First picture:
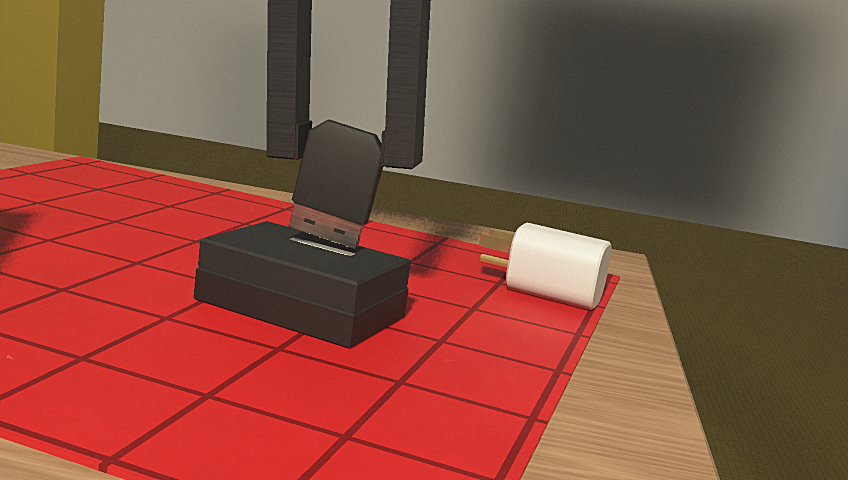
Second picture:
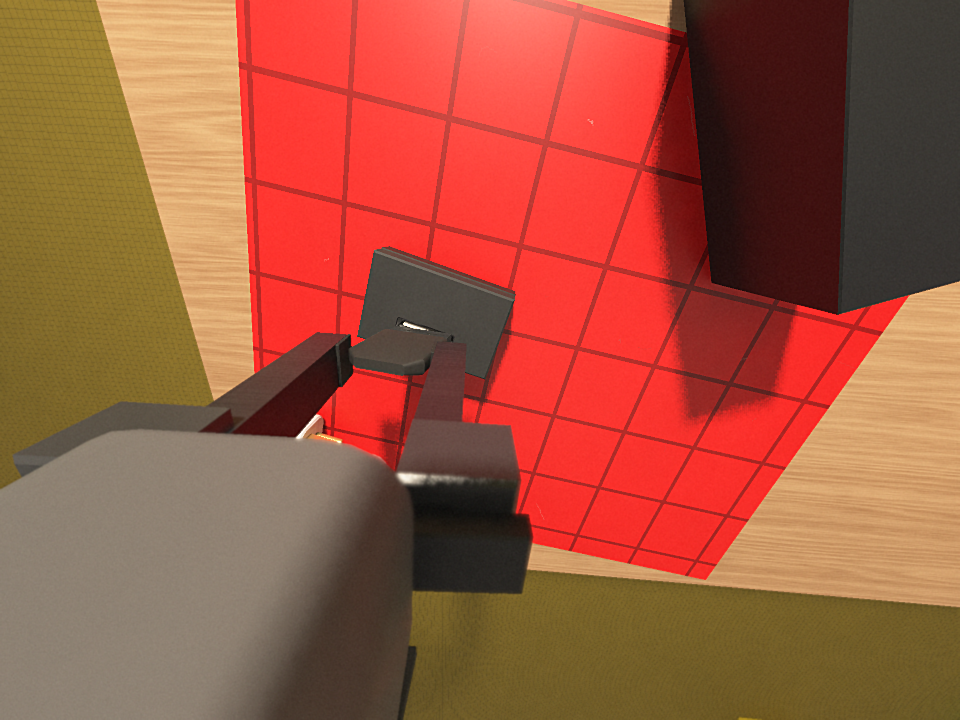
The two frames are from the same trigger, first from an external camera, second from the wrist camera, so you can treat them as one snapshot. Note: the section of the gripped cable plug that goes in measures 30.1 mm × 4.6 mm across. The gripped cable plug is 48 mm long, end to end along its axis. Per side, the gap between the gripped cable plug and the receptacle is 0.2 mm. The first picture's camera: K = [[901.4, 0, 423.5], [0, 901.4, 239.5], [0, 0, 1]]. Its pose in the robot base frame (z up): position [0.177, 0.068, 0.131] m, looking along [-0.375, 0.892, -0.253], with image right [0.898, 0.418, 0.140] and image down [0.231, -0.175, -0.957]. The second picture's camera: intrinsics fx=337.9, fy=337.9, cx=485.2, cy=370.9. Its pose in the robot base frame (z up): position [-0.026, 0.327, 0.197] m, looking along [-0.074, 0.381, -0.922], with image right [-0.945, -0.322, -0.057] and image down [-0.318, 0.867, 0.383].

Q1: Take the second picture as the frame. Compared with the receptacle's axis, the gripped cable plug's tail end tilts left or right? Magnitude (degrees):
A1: left, 8 deg
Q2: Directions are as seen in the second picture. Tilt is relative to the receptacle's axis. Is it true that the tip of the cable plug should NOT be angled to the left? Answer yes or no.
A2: no
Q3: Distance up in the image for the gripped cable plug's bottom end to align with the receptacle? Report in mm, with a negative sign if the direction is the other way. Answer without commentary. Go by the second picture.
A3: 0.0
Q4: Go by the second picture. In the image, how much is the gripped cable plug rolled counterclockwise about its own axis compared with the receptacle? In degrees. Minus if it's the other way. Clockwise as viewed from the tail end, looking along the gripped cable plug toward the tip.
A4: 14
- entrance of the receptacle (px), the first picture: (321, 246)
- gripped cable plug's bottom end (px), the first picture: (323, 236)
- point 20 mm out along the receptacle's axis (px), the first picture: (327, 200)
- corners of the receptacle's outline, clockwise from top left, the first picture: (288, 239), (294, 237), (356, 253), (350, 256)
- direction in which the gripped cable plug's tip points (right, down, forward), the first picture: [-0.27, 0.92, 0.27]
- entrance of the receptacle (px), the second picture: (425, 331)
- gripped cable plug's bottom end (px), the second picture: (423, 333)
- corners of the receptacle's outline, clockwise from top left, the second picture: (398, 317), (454, 336), (451, 345), (396, 326)
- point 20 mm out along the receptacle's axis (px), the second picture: (415, 343)
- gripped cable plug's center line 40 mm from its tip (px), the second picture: (387, 359)
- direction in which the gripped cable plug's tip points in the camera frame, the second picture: [0.19, -0.36, 0.91]
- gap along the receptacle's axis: 4.2 mm
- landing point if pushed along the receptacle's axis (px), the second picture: (425, 331)
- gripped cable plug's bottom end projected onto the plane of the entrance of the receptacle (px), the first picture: (321, 246)
